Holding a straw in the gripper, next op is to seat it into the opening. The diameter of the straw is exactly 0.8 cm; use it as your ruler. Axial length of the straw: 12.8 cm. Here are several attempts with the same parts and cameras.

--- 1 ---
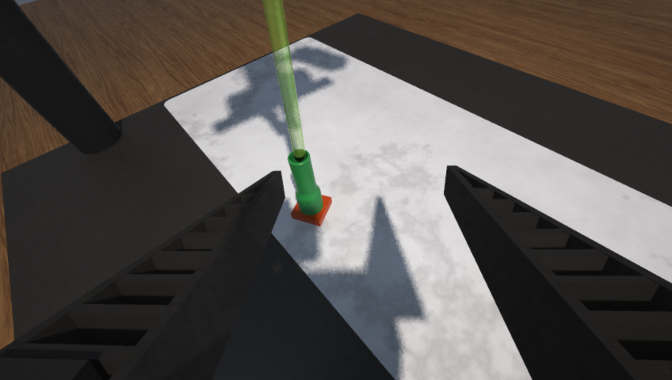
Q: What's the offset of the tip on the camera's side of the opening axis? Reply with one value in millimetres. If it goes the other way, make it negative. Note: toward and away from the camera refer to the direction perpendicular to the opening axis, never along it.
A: -2.3

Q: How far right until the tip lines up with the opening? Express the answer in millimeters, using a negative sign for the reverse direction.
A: -1.1

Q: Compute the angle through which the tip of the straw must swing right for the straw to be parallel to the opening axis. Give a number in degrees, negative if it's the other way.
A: 3

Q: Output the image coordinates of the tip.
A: (299, 153)

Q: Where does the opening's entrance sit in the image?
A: (298, 156)

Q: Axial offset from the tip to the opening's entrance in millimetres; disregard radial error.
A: 0.6 mm

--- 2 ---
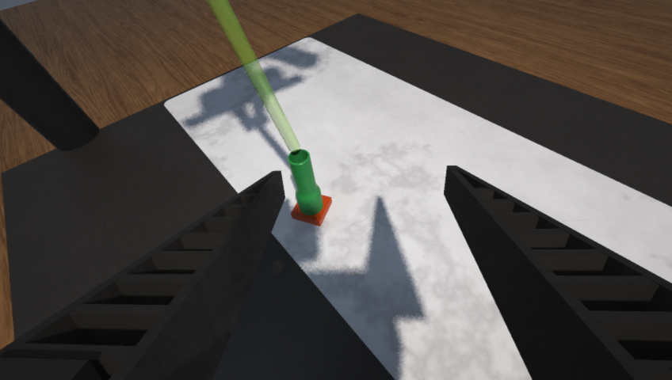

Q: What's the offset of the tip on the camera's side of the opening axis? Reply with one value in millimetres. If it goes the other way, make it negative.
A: -3.9

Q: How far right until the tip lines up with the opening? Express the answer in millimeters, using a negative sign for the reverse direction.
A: 1.1

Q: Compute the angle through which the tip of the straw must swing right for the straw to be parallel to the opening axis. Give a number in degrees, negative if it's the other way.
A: -10

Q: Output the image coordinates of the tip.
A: (294, 147)

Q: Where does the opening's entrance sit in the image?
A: (298, 156)

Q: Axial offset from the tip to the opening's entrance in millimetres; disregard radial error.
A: 5.0 mm

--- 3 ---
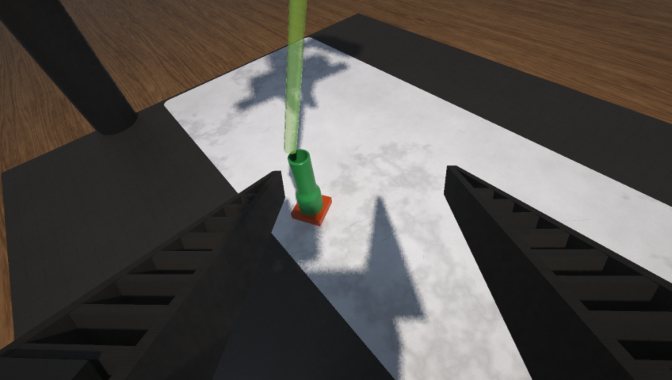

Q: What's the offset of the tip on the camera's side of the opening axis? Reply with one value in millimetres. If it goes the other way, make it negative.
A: 3.6

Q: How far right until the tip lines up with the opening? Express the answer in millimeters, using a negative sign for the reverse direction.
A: 4.2

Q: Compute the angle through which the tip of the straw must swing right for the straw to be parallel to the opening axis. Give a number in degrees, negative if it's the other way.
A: 16

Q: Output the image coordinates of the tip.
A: (290, 150)

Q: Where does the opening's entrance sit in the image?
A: (298, 156)

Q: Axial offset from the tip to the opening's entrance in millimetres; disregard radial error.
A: 10.0 mm

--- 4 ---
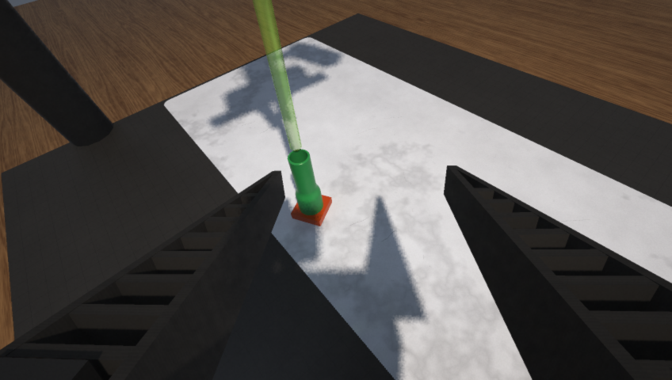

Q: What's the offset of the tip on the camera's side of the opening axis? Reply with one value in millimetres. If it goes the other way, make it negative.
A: -8.4

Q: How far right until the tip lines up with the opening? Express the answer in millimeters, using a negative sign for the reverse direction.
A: 0.1

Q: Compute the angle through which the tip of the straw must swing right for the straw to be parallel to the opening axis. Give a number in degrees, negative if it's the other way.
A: 1

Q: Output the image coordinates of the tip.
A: (295, 146)

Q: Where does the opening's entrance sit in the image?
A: (298, 156)

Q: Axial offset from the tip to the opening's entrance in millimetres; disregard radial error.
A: 1.4 mm
